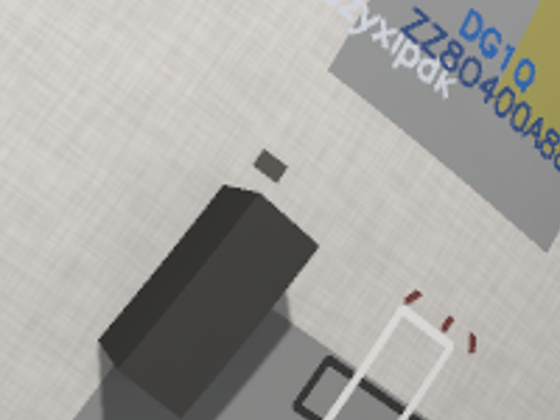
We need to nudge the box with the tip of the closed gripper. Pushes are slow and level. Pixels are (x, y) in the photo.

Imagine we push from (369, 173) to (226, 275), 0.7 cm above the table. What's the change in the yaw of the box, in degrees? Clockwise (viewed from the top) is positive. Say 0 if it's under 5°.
0
